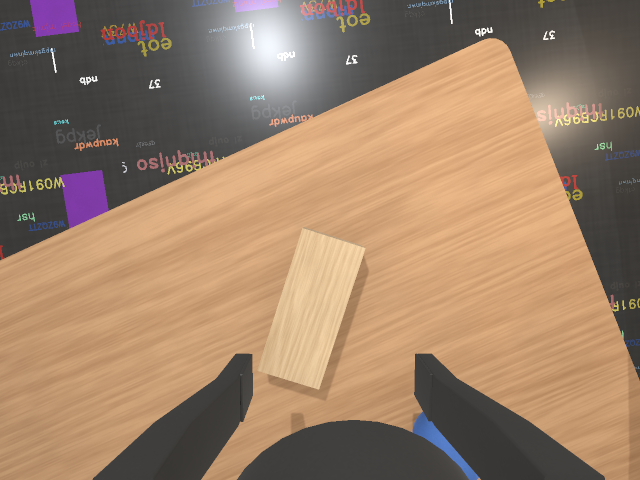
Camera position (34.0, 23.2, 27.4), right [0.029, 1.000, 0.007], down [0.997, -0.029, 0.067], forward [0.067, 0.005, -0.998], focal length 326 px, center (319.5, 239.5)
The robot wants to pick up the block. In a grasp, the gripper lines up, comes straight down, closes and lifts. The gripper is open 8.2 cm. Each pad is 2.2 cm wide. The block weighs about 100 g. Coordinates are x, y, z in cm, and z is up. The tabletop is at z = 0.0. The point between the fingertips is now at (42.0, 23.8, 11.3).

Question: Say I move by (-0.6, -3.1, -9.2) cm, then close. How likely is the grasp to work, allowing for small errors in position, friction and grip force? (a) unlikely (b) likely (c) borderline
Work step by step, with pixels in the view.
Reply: Open fingertips: (235, 312) and (340, 312)
Their height above the table: 2.1 cm
Way in: a finger hits the block at (341, 301).
Answer: a

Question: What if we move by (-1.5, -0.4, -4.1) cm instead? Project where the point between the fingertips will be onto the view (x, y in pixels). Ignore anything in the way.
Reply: (323, 319)

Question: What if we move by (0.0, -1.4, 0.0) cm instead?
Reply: (305, 375)

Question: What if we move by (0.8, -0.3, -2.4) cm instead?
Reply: (327, 367)

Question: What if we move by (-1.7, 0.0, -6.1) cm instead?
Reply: (328, 308)

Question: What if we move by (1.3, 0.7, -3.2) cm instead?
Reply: (343, 370)

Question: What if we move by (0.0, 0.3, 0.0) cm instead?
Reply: (340, 374)

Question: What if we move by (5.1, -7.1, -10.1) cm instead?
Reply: (243, 378)
